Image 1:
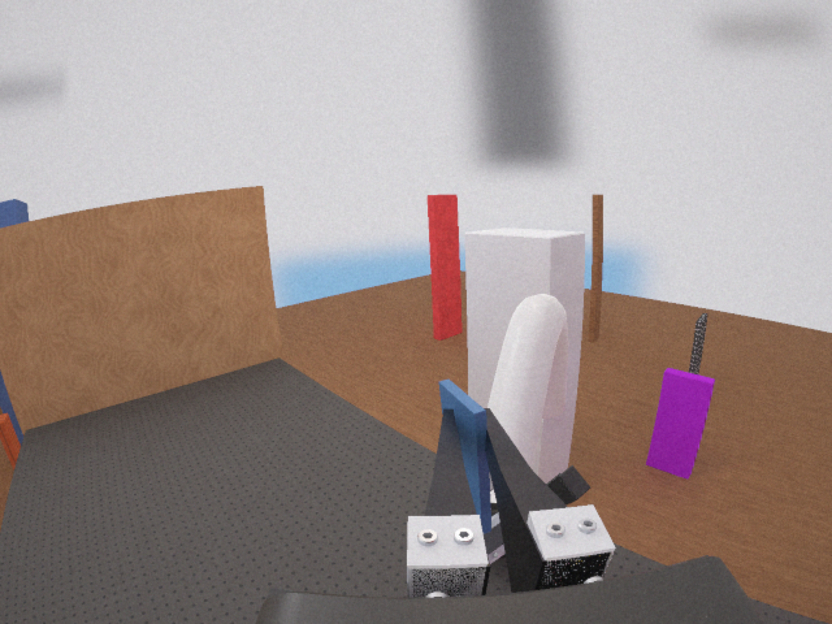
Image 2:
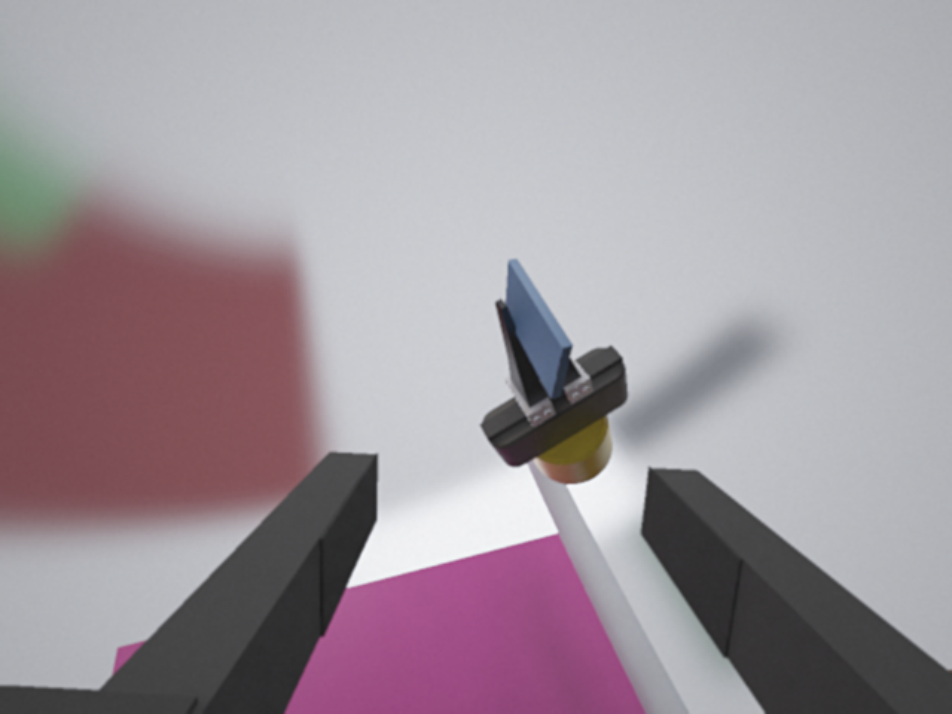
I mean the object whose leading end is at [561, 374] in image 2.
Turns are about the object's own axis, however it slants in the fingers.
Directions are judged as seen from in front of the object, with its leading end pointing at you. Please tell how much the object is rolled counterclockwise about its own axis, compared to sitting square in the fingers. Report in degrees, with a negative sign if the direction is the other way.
-20
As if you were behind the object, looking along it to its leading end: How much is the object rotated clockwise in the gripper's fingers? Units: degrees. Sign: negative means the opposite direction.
-20
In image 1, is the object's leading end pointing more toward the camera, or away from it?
away
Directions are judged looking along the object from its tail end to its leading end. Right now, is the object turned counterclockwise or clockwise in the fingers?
counterclockwise
